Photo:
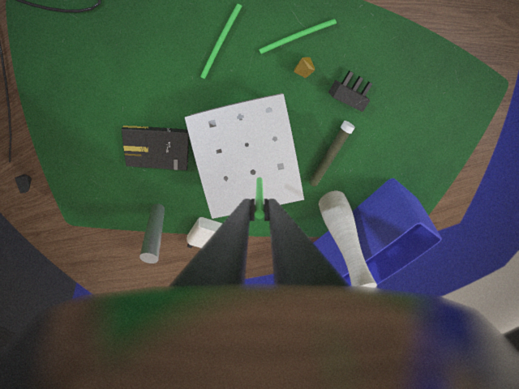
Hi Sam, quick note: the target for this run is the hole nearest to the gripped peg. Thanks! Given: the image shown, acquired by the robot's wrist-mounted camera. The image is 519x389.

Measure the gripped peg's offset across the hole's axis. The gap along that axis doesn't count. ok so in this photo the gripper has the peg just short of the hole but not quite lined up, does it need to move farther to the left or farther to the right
farther to the left
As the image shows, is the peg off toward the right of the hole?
Yes
